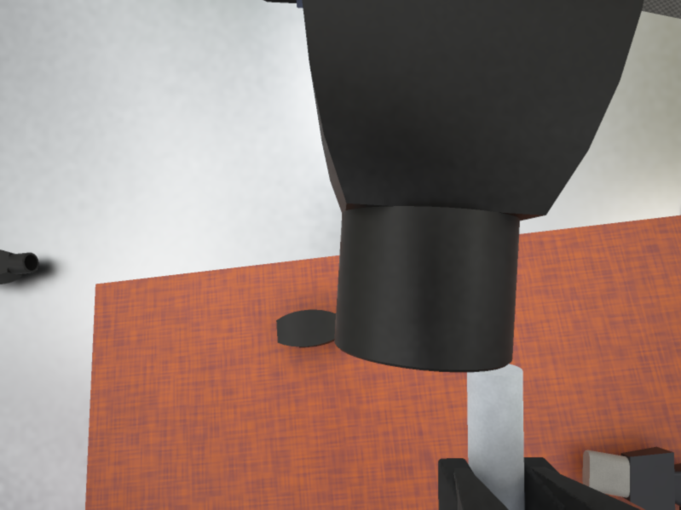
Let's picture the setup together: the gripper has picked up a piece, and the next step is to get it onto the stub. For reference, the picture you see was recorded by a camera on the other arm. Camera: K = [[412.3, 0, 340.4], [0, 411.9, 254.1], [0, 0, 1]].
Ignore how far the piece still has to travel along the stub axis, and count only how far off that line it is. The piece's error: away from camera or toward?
Toward the camera.
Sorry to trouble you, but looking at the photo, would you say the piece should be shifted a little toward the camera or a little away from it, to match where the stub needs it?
away
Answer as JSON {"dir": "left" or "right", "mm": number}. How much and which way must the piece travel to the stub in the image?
{"dir": "right", "mm": 11.1}
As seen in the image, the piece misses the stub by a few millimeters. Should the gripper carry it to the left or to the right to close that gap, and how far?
To the right, 11.1 mm
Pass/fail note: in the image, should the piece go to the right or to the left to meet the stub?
To the right
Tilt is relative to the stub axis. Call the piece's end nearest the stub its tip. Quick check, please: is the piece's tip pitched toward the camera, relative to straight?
Yes
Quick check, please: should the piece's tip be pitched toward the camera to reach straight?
No
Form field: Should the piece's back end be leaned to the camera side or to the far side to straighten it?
The back end should be leaned 2° to the camera side.
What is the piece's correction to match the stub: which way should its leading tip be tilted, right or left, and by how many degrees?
Right, 4 degrees
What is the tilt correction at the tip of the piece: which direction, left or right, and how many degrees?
Right, 4°
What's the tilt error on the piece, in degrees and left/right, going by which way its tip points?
4° left
